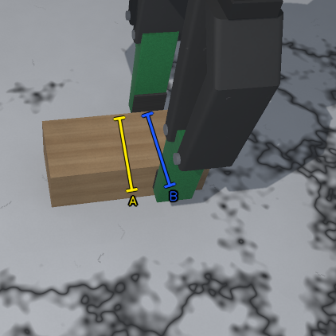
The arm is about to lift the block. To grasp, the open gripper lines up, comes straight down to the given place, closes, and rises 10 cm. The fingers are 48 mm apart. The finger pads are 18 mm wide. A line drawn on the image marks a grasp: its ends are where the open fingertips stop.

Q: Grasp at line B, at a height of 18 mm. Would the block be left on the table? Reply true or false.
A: false
